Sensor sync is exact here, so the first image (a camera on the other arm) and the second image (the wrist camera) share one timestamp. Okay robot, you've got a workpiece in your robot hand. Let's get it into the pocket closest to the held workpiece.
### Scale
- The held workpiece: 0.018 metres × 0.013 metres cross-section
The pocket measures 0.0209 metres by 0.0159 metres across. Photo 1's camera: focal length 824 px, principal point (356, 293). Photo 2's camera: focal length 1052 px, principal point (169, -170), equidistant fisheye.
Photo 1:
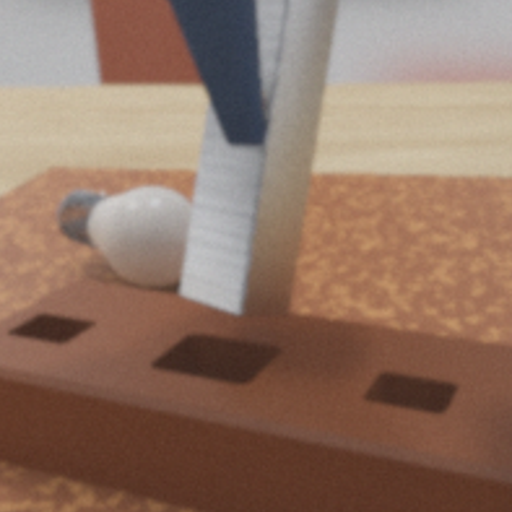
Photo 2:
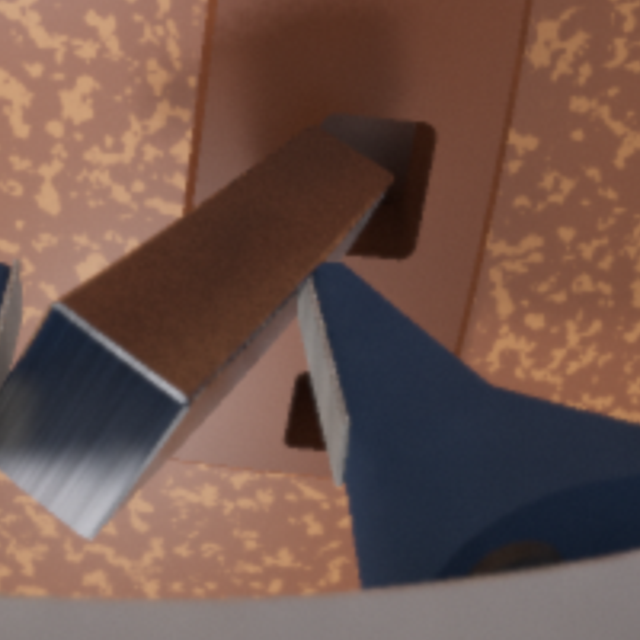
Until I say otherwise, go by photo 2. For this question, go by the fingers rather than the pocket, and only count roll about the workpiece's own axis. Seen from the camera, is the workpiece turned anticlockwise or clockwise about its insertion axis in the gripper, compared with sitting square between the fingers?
Clockwise
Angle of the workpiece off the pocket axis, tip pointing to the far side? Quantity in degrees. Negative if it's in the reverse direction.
+8
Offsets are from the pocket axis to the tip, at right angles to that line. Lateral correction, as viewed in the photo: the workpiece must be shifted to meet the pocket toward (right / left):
Right
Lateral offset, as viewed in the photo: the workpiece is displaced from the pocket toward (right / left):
Left
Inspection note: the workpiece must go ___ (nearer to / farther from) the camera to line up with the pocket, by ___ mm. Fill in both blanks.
Farther from, 2.0 mm
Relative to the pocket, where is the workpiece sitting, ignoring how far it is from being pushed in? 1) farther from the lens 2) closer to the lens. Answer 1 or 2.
2
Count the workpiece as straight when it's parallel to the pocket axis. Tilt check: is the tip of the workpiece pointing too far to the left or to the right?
right
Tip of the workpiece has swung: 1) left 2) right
2
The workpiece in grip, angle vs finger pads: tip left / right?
right
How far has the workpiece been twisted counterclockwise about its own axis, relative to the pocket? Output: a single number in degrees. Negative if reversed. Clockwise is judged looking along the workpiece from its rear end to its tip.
-22
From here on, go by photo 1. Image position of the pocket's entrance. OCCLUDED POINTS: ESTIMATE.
(217, 357)
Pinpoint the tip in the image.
(234, 306)
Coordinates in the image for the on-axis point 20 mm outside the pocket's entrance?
(209, 257)
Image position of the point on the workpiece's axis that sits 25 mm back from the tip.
(254, 175)
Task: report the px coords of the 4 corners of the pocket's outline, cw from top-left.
(145, 367), (190, 332), (285, 348), (247, 386)
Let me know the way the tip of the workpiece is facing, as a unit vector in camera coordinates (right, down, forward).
[-0.16, 0.98, 0.12]
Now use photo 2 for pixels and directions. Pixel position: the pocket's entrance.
(369, 189)
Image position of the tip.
(319, 203)
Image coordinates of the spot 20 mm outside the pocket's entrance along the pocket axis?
(379, 253)
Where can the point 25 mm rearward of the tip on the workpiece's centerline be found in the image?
(250, 269)
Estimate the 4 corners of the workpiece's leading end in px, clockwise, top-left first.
(311, 121), (396, 175), (325, 282), (245, 228)
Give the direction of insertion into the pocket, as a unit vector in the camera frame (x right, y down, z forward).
[0.12, -0.06, 0.99]
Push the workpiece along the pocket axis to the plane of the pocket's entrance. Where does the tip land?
(318, 181)
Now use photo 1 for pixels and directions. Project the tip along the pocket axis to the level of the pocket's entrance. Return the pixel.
(236, 341)
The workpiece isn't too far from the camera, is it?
Yes, it is.
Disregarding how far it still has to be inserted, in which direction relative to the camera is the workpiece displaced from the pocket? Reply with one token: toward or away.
away
